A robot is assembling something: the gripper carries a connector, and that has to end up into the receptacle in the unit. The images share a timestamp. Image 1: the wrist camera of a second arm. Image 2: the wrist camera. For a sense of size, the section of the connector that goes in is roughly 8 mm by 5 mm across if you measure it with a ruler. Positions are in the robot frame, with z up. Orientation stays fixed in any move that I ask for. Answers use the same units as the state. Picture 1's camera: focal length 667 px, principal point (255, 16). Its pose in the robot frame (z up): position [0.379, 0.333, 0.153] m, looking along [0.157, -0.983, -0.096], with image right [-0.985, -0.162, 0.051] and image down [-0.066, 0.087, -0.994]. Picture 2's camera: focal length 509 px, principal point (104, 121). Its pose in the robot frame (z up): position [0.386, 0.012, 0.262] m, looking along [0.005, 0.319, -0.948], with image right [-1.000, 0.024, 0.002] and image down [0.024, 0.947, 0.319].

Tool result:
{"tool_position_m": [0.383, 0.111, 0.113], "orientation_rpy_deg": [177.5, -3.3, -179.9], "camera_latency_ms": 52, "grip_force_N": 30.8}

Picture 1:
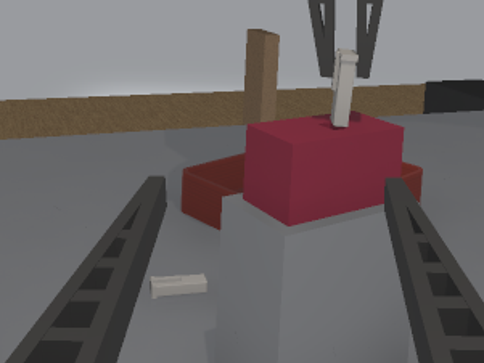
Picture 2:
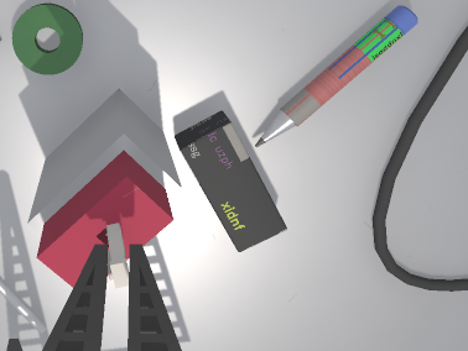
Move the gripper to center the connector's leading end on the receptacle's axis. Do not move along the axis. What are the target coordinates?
[0.385, 0.114, 0.113]
